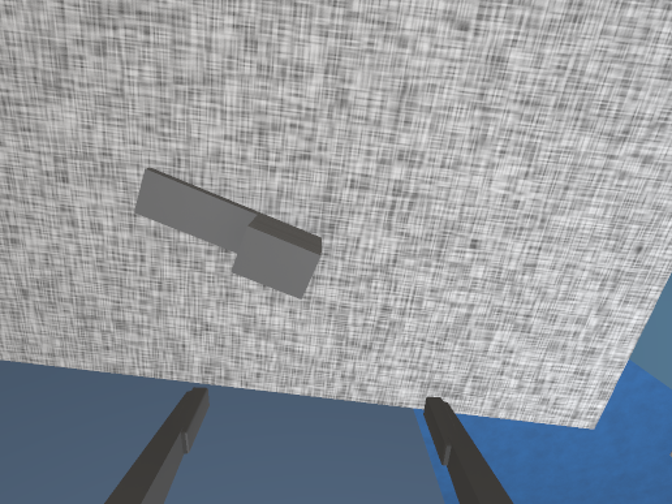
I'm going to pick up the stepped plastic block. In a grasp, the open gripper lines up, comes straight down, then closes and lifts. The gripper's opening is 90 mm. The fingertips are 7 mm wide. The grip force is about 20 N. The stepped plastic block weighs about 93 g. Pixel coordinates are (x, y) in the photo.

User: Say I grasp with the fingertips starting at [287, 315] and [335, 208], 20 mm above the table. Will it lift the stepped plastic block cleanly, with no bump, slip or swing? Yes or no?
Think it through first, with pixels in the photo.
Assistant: Way in: clear.
The fingers overlap it by 24 mm from their tips.
Width at the pads: 33 mm
Once gripped, the pads press on it head-on.
Weight: about 93 g
Center of mass: [257, 242], 42 mm horizontally from the middle of where it's gripped
The pads can hold that.
Answer: Yes
